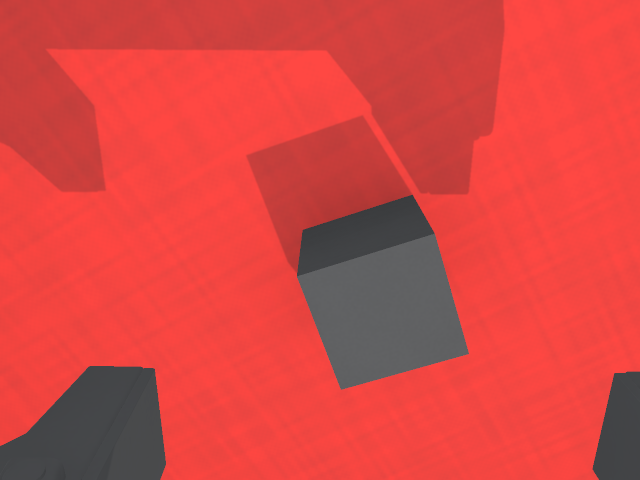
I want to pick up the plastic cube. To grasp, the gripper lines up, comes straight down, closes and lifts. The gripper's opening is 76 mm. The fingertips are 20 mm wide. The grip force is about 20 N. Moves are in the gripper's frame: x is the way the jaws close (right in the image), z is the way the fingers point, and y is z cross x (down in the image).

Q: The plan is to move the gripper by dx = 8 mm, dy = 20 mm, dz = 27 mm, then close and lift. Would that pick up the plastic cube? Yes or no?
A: No
